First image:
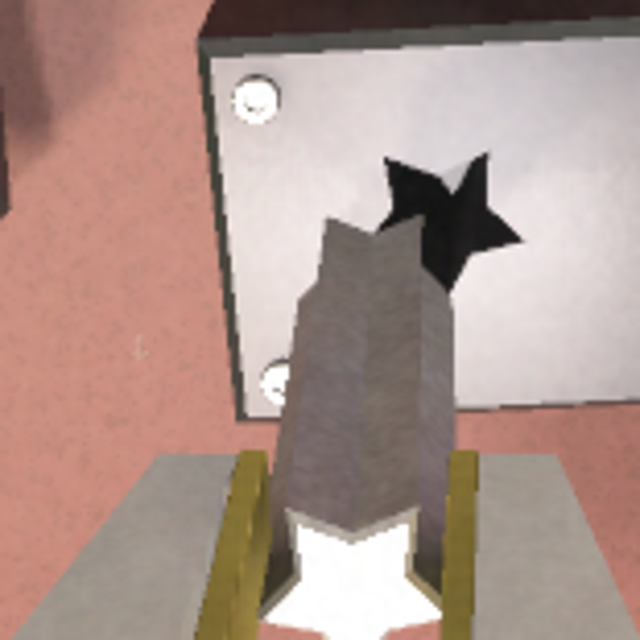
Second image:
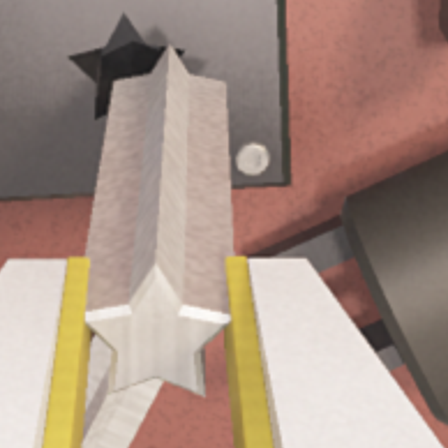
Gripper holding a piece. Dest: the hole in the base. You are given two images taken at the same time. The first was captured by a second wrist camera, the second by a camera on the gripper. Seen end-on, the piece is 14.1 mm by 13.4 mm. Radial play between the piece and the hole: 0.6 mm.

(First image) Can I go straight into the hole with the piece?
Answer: No. Swing the piece's tail end 2° to the far side, pivoting on its tip. Roll it 3° counterclockwise, as seen from its tail end. Move the piece 6 mm right and 1 mm to the near side. Then guide it straight in.
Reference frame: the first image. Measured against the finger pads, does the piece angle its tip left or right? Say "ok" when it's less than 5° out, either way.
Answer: ok
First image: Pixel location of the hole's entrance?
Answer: (440, 220)
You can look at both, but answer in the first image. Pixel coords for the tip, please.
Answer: (375, 273)
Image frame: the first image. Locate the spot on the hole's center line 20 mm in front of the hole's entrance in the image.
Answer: (433, 313)
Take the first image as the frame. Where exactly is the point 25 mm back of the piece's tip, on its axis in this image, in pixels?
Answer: (366, 398)
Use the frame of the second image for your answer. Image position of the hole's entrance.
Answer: (127, 71)
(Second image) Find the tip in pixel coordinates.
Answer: (170, 96)
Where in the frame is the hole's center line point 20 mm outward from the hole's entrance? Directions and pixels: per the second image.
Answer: (124, 129)
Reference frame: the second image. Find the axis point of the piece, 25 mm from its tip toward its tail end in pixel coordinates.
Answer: (164, 189)
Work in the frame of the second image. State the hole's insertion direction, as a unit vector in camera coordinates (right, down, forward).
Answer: [0.00, -0.27, 0.96]
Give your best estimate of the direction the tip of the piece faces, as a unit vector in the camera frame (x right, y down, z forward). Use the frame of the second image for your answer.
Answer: [0.03, -0.30, 0.95]
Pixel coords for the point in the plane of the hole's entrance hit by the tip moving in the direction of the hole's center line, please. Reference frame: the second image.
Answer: (169, 67)
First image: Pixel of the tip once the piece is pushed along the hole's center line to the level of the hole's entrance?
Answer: (382, 225)
